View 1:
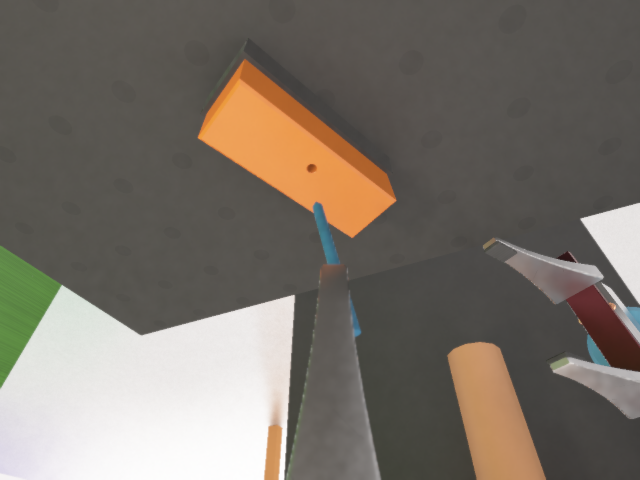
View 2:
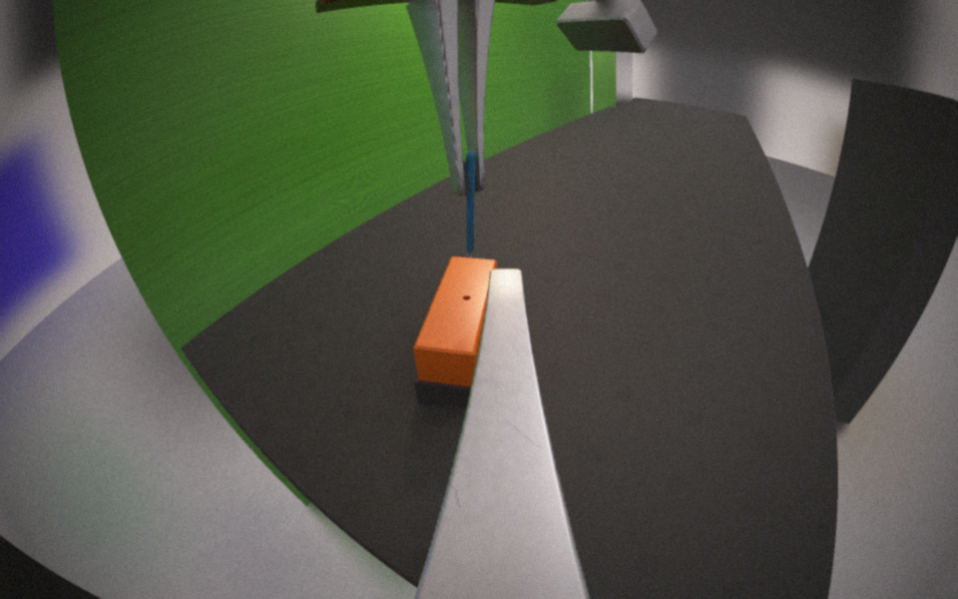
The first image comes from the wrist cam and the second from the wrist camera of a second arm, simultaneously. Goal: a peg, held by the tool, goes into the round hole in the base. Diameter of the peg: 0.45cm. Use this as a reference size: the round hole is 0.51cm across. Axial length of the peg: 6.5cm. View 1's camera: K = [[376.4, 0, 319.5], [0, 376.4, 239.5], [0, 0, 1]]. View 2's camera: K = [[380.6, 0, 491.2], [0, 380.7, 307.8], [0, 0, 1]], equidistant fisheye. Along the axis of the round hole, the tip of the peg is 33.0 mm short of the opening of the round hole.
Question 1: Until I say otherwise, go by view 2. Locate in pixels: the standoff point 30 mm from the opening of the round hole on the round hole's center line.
(465, 258)
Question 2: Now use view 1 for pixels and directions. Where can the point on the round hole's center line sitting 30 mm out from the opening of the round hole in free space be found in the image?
(315, 204)
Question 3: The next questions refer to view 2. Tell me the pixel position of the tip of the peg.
(470, 253)
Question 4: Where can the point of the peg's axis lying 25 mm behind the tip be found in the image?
(470, 218)
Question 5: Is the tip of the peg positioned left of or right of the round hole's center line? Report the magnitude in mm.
2.6 mm right
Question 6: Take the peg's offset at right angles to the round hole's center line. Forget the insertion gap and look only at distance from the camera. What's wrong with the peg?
Too far from the camera.
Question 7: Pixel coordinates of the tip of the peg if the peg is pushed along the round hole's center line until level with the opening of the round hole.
(470, 296)
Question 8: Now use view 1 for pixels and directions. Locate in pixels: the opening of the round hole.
(311, 168)
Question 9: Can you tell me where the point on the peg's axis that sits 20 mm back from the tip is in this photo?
(325, 234)
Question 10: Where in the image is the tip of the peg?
(316, 202)
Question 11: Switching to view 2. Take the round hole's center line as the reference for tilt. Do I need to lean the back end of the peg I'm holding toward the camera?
No.
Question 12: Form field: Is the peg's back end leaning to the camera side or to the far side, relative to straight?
The back end leans 8° to the camera side.
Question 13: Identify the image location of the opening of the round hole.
(466, 297)
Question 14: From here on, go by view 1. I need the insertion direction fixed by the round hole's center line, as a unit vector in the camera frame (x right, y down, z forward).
[-0.07, -0.67, 0.74]
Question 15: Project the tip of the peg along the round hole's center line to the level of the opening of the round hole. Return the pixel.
(312, 163)
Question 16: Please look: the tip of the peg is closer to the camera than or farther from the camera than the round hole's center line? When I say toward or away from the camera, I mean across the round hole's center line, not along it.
closer
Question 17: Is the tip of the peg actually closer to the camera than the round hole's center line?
yes
